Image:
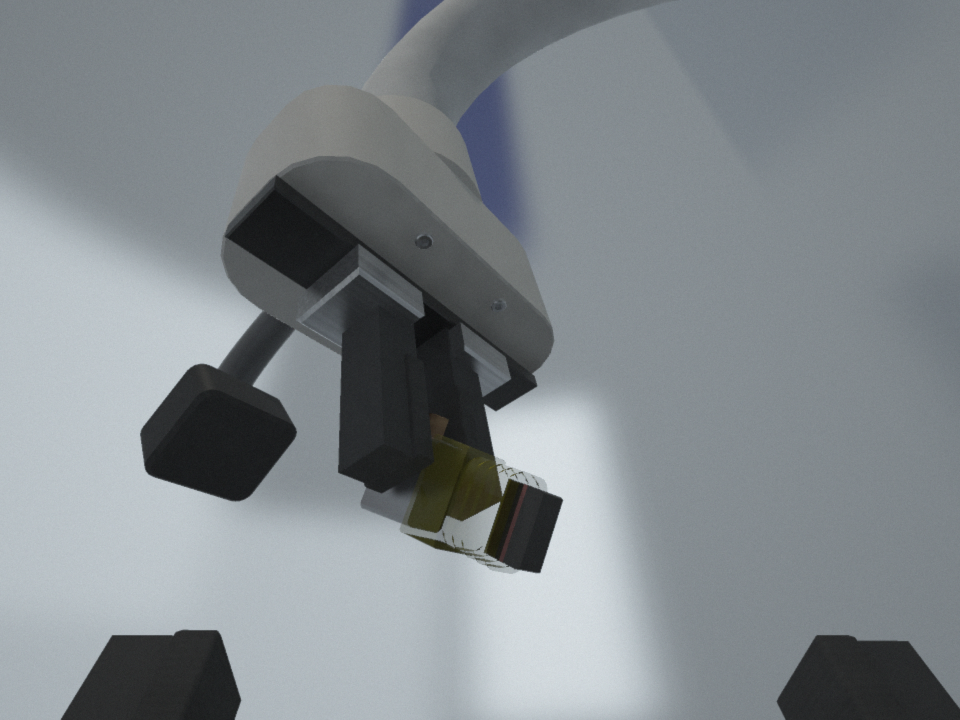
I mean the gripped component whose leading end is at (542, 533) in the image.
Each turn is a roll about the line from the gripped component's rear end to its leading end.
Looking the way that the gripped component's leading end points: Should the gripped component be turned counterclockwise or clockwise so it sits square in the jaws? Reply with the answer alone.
counterclockwise
